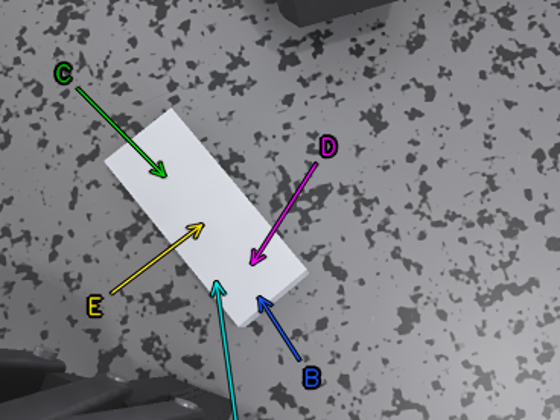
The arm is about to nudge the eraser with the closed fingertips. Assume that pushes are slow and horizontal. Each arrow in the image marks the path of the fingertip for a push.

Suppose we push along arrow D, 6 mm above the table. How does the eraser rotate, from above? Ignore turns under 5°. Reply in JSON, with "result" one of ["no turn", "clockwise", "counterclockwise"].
{"result": "clockwise"}
